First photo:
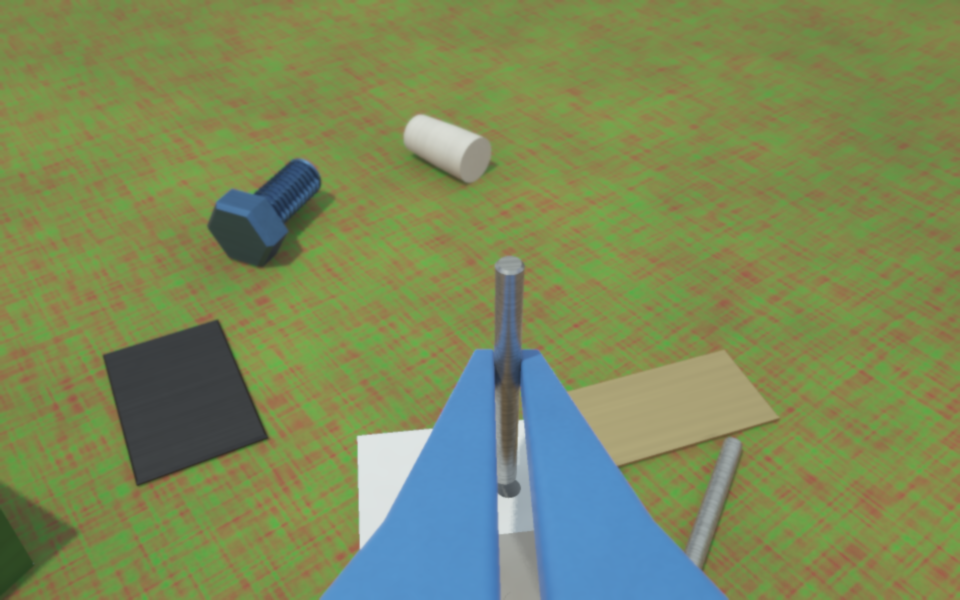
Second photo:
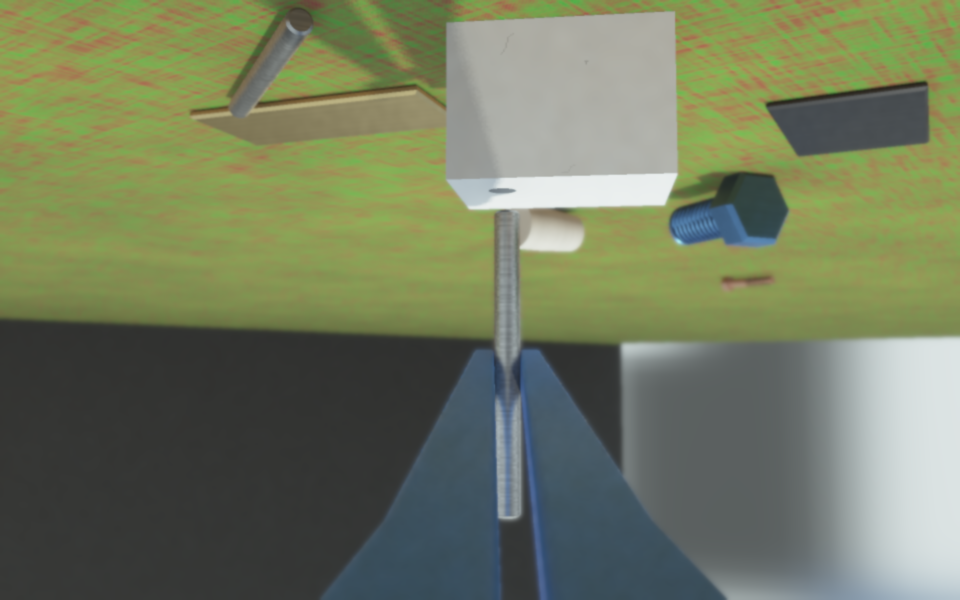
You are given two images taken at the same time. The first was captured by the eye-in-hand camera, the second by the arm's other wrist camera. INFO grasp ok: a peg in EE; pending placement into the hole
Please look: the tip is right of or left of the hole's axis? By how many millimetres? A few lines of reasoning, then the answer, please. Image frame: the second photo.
Tip at [506, 211], hole at [502, 190]
Gap along the axis ≈ 3.3 mm
Pushed straight in, it lands at [506, 190]
Its miss has a component of 4.4 px right
Scale that way ≈ 6.39 px/mm
Offset = 4.4 / 6.39 = 0.7 mm
So: right, 0.7 mm
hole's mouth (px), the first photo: [508, 487]
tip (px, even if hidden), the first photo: [504, 476]
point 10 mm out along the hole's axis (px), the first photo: [509, 451]
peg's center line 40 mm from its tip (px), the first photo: [509, 301]
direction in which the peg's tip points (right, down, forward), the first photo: [0.00, 0.76, 0.65]
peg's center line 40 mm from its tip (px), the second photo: [507, 470]
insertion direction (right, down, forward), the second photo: [0.00, -1.00, 0.08]
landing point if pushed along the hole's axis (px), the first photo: [504, 487]

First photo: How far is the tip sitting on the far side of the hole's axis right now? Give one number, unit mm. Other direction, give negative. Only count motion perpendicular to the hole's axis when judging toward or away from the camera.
0.0

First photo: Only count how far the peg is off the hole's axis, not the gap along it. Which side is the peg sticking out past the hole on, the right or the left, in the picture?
left
